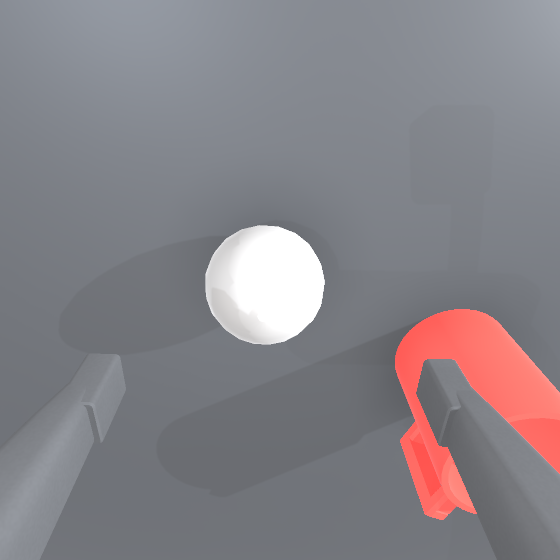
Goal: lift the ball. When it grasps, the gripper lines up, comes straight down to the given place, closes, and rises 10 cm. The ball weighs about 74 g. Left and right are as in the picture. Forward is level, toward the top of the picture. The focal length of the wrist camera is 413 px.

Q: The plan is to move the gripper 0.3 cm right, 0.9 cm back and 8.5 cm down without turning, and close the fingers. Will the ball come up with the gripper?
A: Yes.

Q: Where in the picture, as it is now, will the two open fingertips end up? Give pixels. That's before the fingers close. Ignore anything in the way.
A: (187, 272) and (368, 276)

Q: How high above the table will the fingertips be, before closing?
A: 3.8 cm
